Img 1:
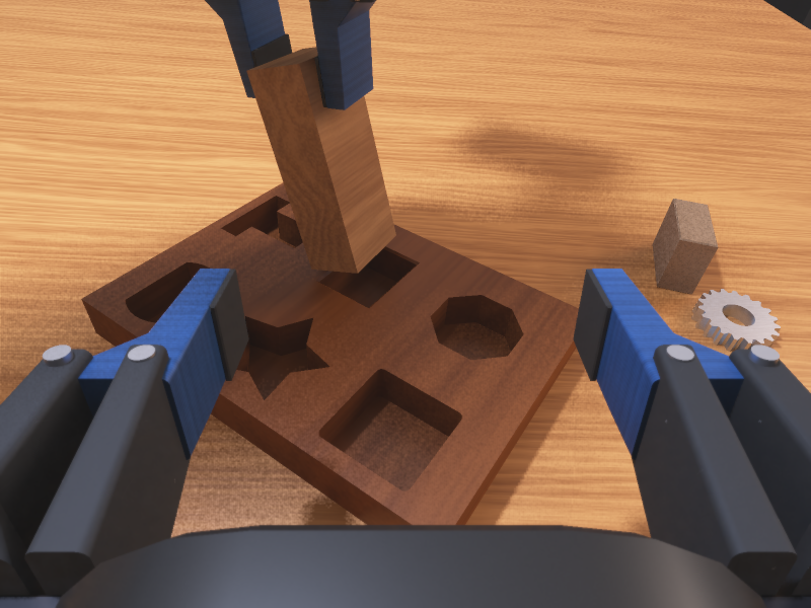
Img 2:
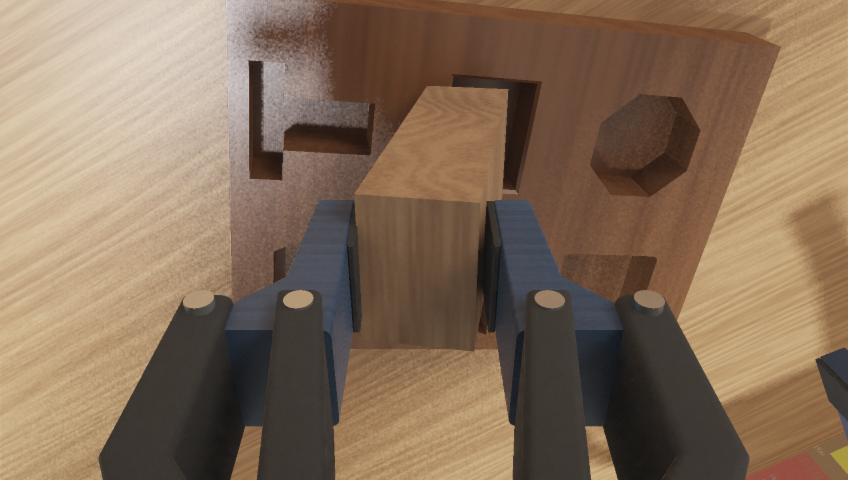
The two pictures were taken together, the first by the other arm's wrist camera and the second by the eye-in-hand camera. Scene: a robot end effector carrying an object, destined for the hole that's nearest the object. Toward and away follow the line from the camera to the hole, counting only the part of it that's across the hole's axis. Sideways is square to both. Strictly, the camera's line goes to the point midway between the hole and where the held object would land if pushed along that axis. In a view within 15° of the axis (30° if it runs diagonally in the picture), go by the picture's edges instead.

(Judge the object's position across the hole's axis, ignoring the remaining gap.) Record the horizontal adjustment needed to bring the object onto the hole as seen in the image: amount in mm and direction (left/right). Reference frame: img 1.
6.1 mm right
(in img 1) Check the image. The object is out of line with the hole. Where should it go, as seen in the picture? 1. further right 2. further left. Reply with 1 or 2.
1
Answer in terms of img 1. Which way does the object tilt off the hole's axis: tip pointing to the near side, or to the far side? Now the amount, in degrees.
near side, 12°
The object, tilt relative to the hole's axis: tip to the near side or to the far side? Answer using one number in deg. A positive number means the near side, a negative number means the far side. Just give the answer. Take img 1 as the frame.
12
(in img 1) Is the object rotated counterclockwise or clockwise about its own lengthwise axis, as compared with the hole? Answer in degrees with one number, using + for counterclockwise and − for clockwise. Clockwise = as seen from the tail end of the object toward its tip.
7
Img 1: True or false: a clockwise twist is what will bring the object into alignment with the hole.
True
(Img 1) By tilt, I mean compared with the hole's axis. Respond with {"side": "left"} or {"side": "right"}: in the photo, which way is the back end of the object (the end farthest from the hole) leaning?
{"side": "left"}
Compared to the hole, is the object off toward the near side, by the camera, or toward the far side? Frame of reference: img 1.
Toward the far side, 5.1 mm.
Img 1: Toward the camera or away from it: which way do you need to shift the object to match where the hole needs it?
Toward
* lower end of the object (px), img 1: [355, 251]
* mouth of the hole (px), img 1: [369, 271]
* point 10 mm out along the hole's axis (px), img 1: [369, 252]
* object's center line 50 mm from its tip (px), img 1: [323, 136]
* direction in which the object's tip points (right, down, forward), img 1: [0.19, 0.83, 0.52]
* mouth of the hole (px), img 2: [486, 137]
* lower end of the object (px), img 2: [465, 142]
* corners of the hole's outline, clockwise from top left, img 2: [454, 77], [538, 84], [515, 191], [438, 187]
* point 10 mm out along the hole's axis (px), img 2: [494, 150]
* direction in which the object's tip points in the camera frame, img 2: [0.17, -0.45, 0.87]
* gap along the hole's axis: 6.4 mm
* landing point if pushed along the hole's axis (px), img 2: [461, 134]
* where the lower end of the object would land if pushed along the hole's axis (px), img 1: [355, 263]
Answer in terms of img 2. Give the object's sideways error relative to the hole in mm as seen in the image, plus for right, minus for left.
-6.1 mm
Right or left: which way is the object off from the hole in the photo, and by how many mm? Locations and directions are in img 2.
Left, 6.1 mm
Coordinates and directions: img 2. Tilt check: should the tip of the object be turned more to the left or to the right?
left
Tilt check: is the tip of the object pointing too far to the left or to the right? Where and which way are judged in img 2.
right
